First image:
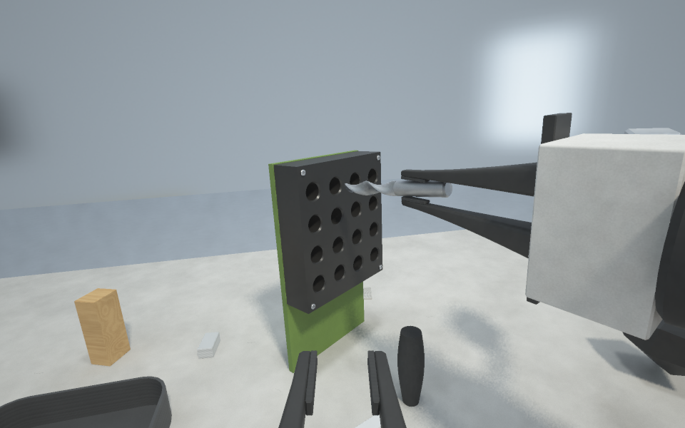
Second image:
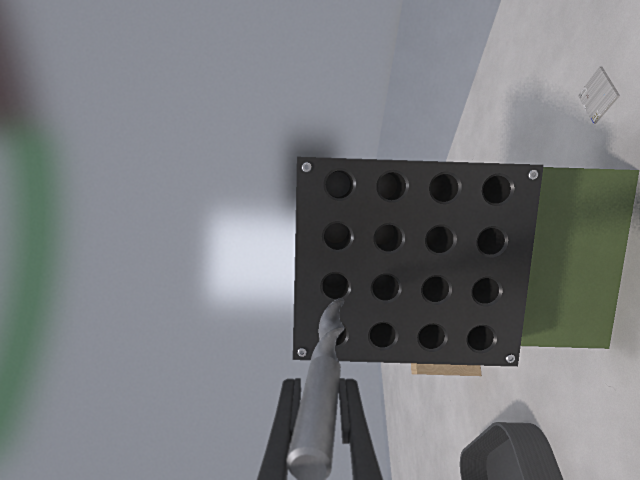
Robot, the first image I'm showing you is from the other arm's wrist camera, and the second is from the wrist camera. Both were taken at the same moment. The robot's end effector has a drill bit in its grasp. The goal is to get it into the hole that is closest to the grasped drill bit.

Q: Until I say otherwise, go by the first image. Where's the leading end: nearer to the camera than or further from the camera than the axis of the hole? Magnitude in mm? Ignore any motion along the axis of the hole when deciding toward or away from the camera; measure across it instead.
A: Nearer, 5 mm
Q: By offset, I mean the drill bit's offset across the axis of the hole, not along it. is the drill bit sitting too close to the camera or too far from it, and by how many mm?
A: too close to the camera, 5 mm
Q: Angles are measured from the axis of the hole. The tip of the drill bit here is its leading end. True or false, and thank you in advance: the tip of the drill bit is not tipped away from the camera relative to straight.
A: False
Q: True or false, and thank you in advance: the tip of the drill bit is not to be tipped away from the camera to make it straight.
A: True
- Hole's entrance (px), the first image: (335, 186)
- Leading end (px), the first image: (348, 188)
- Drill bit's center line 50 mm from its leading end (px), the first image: (393, 188)
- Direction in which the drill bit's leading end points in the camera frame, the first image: [-0.67, -0.06, 0.74]
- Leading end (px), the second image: (335, 305)
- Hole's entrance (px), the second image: (335, 286)
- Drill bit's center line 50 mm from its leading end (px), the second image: (326, 362)
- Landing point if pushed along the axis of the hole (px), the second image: (333, 294)
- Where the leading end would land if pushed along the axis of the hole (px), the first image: (332, 186)
